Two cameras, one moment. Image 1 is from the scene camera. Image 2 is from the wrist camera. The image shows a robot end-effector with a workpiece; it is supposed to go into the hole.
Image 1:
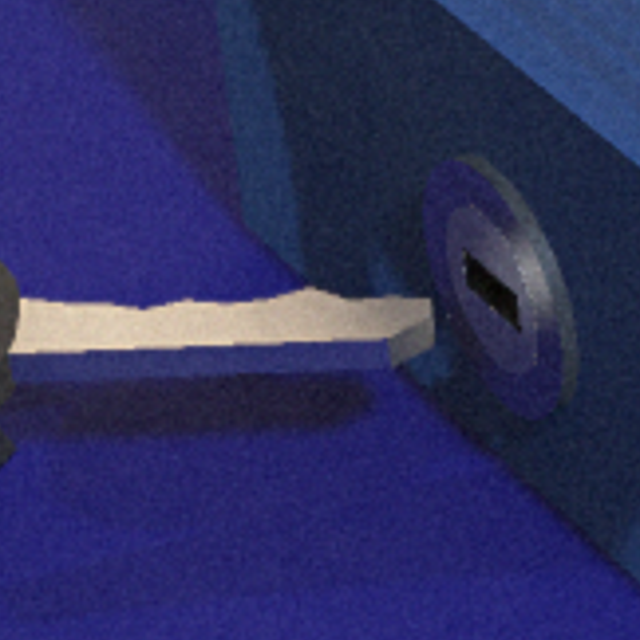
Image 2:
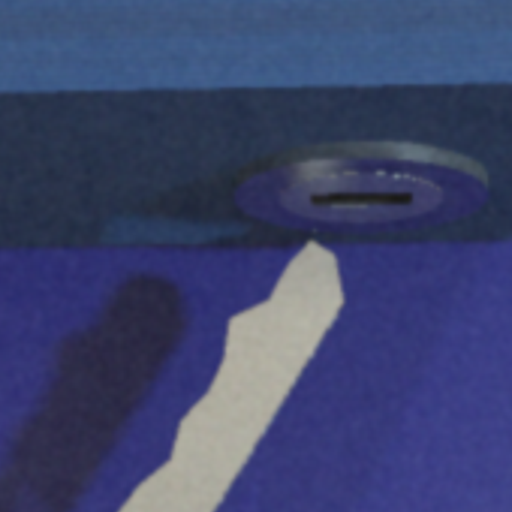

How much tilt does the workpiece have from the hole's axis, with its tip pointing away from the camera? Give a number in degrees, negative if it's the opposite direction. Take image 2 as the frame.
-2

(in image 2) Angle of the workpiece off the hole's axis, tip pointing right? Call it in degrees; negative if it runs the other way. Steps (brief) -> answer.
Tip at (322, 251)
20 mm back along its center line: (195, 453)
If it were straight, that would be at (323, 489)
The difference has a component of 129.0 px left
At about 12.18 px/mm, that's 129.0 / 12.18 = 10.6 mm
Its back end leans asin(10.6 / 20) = 32° that way, so its tip points right
Final answer: 32

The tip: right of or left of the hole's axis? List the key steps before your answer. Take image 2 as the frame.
Tip at (322, 251), hole at (361, 198)
Gap along the axis ≈ 3.6 mm
Pushed straight in, it lands at (322, 211)
Its miss has a component of 38.9 px left
Scale that way ≈ 11.85 px/mm
Offset = 38.9 / 11.85 = 3.3 mm
Final answer: Left

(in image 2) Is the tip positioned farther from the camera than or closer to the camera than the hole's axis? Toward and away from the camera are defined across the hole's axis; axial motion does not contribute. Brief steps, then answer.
Image 2: tip at (322, 251), hole at (361, 198)
Image 1: tip at (432, 322), hole at (492, 290)
Let g be the gap along the axis, d the offset away from image 2's camera, and s the offset to the right in image 2
s ≈ -3.3 mm
In image 2 it looks 4.5 mm out along the axis: 0.96 g + 0.29 d = 4.5
In image 1 it looks 0.8 mm across the axis (down is positive): 0.81 d + 0.59 s = 0.8
Solving: g = 3.7 mm, d = 3.4 mm
Final answer: Farther
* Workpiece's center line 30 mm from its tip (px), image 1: (29, 338)
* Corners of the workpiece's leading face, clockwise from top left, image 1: (430, 299), (434, 328), (433, 345), (429, 316)
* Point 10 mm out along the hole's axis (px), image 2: (362, 316)
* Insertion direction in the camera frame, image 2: [0.00, -0.97, 0.24]
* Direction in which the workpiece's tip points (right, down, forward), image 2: [0.52, -0.83, 0.17]
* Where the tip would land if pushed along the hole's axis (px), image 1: (474, 308)

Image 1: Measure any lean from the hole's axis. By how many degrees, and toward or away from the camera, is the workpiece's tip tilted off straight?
27 degrees, toward the camera.

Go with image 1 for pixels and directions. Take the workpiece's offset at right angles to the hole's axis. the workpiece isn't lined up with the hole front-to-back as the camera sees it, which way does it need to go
forward, toward the camera
